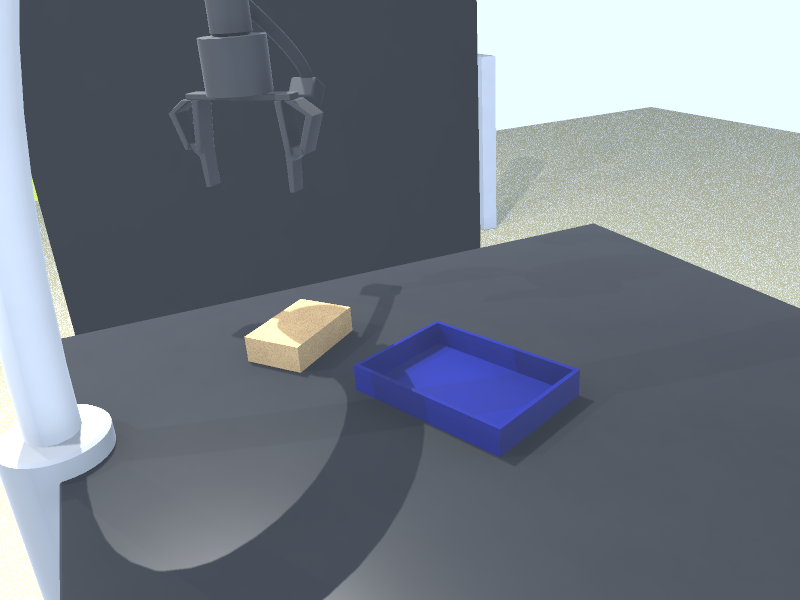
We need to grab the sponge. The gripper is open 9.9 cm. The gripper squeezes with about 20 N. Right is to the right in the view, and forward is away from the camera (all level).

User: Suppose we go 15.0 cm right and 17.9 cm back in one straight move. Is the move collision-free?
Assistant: Yes.
